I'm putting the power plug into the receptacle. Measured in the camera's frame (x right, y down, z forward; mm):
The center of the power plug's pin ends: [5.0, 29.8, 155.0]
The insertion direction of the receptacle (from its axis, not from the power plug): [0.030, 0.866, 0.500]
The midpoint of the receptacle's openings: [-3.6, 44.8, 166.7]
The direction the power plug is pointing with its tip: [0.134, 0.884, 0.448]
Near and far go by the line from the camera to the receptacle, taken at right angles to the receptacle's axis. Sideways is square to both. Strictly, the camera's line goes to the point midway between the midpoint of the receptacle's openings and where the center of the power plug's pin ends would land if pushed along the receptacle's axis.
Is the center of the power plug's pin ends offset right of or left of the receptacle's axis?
Right
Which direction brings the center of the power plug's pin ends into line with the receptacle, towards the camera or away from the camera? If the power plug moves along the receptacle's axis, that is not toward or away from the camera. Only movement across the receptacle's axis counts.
Away
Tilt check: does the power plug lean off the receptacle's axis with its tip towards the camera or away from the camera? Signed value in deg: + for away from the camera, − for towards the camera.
-3
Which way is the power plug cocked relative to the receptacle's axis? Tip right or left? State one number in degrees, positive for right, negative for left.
+6
